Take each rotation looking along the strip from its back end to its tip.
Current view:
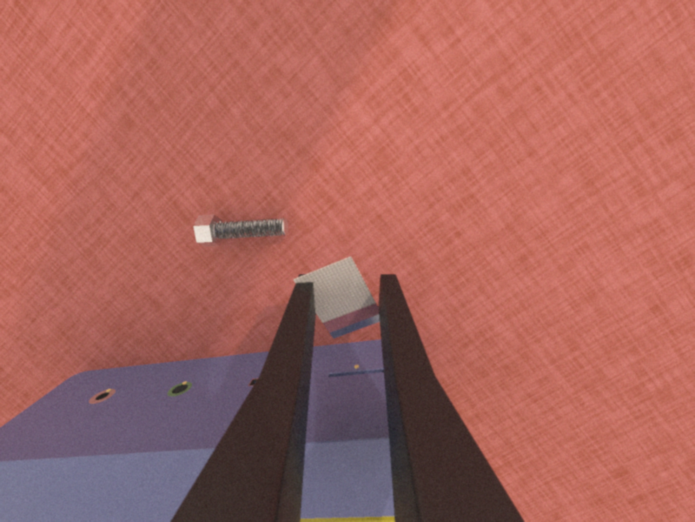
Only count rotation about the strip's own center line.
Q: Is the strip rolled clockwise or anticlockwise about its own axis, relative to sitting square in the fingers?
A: anticlockwise
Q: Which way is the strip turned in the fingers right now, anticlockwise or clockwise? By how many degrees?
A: anticlockwise, 6°
